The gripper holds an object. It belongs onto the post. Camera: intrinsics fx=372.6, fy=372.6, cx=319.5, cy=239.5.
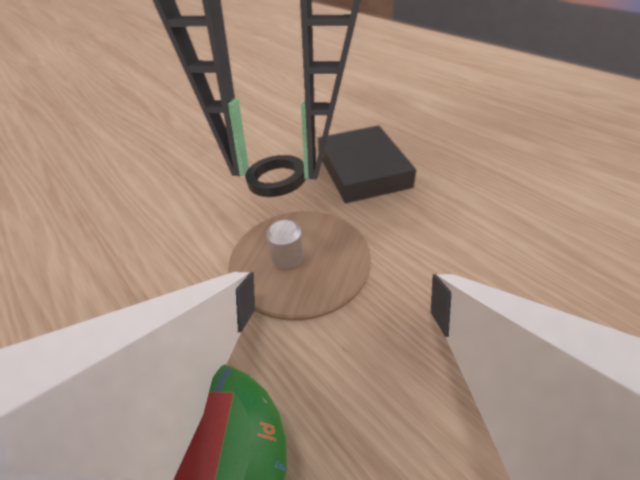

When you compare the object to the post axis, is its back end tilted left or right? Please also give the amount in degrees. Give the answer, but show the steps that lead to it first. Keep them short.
Leading end at [277, 179]
10 mm back along its center line: [272, 158]
If it were straight, that would be at [273, 159]
The difference has a component of 1.7 px left
At about 2.53 px/mm, that's 1.7 / 2.53 = 0.7 mm
Its back end leans asin(0.7 / 10) = 4° that way, so its leading end points right
Answer: left, 4 degrees
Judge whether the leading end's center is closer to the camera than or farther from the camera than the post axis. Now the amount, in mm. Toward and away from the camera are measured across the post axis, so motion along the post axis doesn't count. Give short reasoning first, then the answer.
Leading end at [277, 179], post at [283, 229]
Gap along the axis ≈ 25.7 mm
Pushed straight on, it lands at [284, 225]
Its miss has a component of 3.5 px farther from the camera
Scale that way ≈ 1.46 px/mm
Offset = 3.5 / 1.46 = 2.4 mm
Answer: farther, 2.4 mm
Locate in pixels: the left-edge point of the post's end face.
[270, 231]
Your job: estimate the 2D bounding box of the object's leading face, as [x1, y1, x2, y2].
[247, 163, 306, 197]
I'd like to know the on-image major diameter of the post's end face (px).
26 px
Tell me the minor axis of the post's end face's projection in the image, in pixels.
18 px
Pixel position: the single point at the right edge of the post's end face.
[296, 226]
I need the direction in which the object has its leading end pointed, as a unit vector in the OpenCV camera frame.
[0.13, 0.73, 0.67]
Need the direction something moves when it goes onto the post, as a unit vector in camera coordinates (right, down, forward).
[0.05, 0.70, 0.71]
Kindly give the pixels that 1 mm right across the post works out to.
2.2
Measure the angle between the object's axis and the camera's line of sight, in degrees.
58 degrees
